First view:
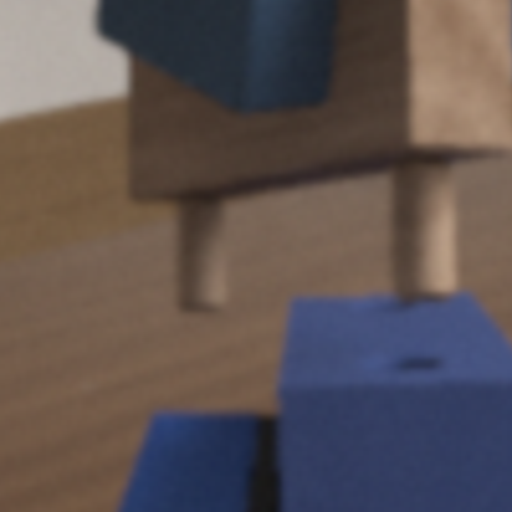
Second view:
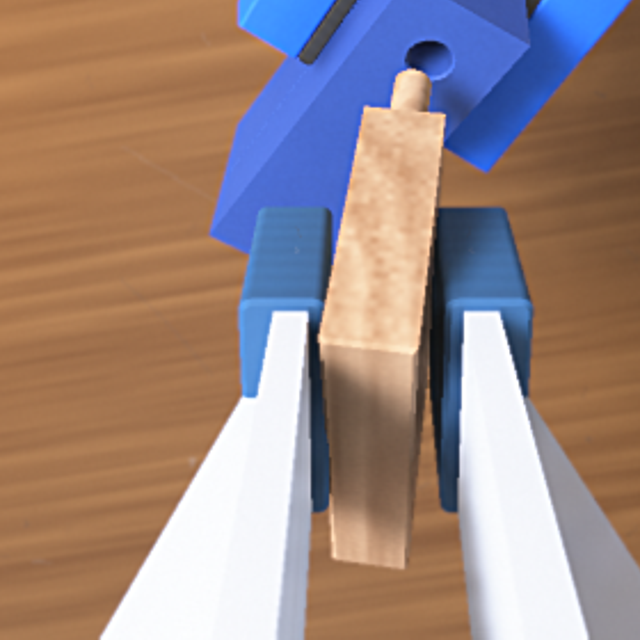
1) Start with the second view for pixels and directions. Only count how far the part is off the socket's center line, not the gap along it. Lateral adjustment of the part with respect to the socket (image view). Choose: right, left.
Left
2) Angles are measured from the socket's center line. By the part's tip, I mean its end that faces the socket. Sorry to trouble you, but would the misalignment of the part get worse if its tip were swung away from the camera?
No
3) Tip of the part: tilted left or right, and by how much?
Right by 4°
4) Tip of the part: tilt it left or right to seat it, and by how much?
Left by 4°
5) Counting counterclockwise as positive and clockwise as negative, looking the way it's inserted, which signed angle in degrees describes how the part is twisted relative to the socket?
32°
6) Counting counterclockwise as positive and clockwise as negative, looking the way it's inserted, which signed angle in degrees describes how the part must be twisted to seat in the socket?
-32°
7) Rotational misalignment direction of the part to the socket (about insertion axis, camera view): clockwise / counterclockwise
counterclockwise
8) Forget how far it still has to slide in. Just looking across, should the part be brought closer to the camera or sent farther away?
closer
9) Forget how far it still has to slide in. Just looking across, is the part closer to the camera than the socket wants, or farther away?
farther away
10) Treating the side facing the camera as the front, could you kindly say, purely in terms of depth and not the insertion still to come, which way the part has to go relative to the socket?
Toward the front
